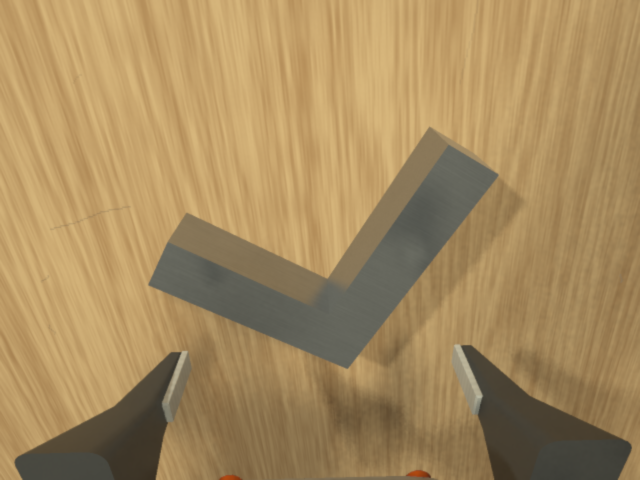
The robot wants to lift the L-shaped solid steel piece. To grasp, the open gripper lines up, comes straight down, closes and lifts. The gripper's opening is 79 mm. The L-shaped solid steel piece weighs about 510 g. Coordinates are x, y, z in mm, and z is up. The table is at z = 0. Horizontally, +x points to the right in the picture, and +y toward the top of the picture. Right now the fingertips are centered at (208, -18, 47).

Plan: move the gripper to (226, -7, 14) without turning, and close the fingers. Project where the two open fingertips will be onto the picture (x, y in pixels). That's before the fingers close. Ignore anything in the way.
(261, 270) and (481, 265)

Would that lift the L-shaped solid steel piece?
No
